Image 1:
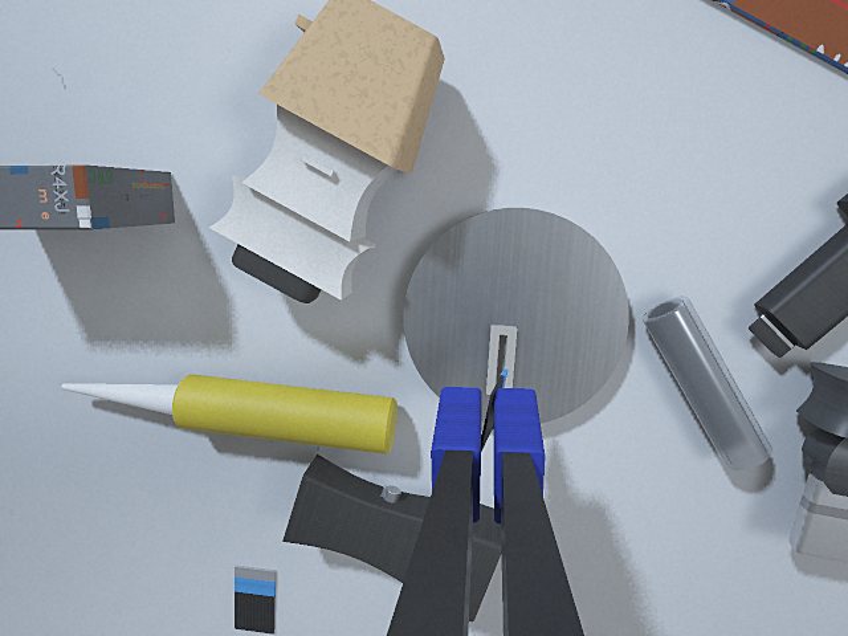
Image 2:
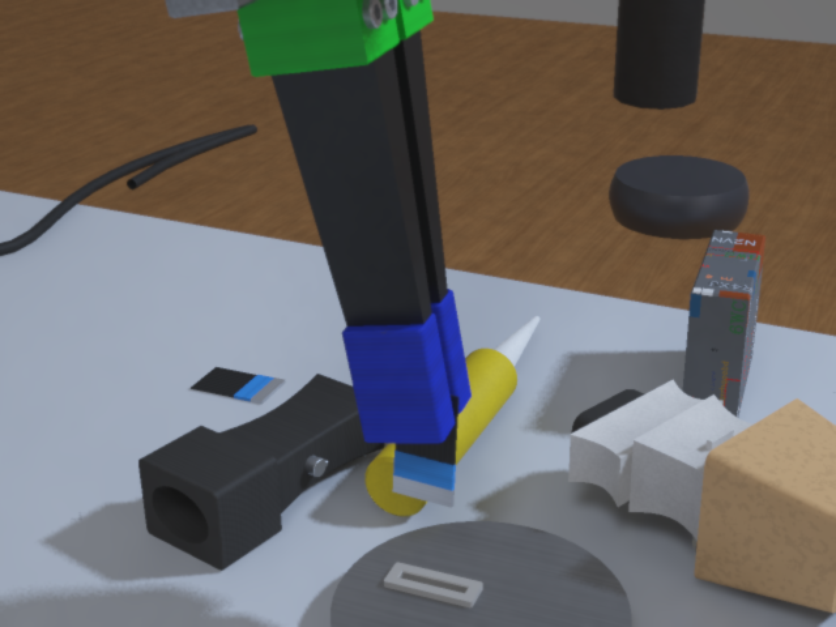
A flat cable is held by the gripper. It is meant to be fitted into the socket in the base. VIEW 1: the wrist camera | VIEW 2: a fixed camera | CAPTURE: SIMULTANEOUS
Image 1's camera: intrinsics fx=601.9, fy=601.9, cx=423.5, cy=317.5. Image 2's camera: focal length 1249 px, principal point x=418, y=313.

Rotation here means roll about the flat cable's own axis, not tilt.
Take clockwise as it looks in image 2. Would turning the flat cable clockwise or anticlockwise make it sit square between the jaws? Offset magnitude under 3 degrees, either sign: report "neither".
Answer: Anticlockwise

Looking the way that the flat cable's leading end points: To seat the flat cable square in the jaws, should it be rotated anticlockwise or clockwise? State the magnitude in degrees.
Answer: Anticlockwise, 11 degrees

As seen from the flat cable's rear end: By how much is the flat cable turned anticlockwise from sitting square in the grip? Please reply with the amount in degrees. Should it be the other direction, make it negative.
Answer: -11

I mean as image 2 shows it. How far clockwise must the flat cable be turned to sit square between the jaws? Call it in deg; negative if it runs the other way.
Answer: -11
